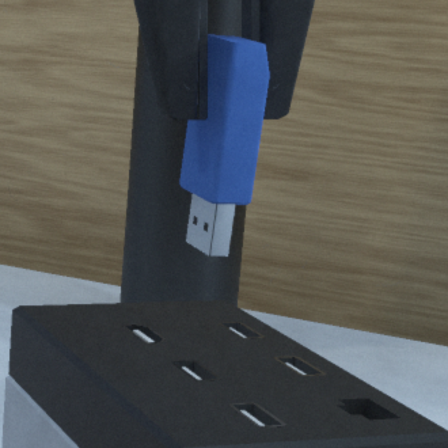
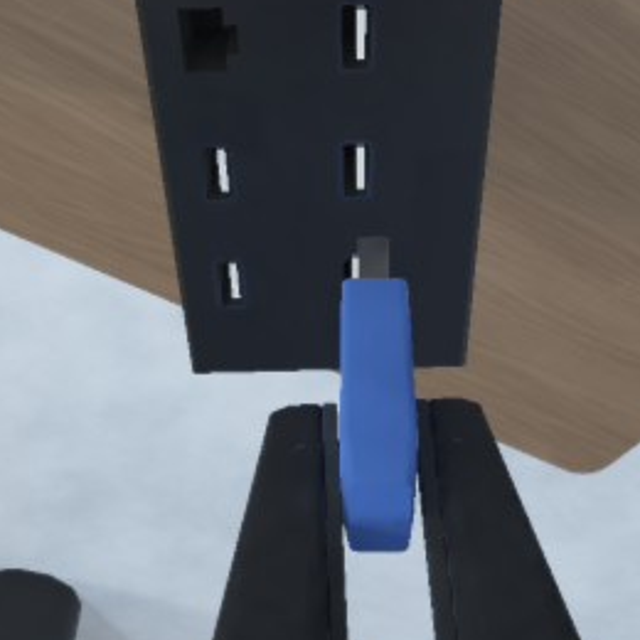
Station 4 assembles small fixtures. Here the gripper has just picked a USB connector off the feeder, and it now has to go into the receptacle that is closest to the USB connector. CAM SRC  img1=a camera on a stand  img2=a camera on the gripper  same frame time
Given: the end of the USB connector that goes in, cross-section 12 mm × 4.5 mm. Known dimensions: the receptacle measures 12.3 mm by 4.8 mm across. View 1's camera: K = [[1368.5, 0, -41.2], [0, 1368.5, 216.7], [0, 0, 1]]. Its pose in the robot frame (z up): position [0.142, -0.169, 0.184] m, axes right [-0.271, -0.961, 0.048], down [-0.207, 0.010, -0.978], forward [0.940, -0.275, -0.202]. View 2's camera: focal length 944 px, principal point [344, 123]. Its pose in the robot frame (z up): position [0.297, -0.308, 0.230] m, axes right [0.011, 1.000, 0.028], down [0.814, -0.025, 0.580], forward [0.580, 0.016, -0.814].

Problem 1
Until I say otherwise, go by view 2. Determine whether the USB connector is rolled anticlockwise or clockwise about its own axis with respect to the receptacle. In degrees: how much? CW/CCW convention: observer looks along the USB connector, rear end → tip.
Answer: 0.0 degrees
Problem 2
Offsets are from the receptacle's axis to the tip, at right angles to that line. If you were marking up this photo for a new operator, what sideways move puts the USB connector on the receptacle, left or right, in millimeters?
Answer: Left, 1.8 mm
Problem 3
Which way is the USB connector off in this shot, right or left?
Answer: It's off to the right.
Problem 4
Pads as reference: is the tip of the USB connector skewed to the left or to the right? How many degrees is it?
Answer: Right, 3.0 degrees
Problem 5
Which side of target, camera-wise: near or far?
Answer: Near.
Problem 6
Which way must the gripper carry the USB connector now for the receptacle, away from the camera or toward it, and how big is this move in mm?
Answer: Away from the camera, 3.1 mm.
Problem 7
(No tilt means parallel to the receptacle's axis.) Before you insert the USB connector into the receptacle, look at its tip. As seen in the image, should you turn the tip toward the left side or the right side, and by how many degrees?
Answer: The left side, 1.8 degrees
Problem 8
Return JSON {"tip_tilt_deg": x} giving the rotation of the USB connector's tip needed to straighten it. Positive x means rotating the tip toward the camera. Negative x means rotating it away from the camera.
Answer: {"tip_tilt_deg": 2.6}
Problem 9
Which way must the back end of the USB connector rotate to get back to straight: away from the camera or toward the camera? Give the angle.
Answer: Away from the camera, 2.6°
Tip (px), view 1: [206, 249]
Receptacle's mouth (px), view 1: [195, 370]
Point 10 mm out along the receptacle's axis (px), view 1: [199, 327]
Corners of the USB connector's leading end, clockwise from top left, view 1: [185, 241], [204, 242], [228, 257], [209, 257]
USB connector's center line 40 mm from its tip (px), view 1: [232, 64]
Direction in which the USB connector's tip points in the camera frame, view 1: [-0.09, 0.97, 0.23]
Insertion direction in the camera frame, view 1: [-0.05, 0.98, 0.20]
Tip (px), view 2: [372, 264]
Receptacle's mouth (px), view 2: [356, 170]
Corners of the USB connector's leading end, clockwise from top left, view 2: [358, 235], [387, 235], [386, 292], [358, 292]
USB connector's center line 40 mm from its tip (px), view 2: [378, 480]
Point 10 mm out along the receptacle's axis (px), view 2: [358, 205]
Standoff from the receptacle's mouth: 28.4 mm
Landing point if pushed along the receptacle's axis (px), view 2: [364, 156]
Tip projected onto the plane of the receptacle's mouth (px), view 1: [195, 375]
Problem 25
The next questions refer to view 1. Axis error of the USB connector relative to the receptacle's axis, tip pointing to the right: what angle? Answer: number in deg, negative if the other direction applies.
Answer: -2.9
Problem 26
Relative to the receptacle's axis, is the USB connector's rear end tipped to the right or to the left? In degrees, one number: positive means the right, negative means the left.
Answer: 2.9
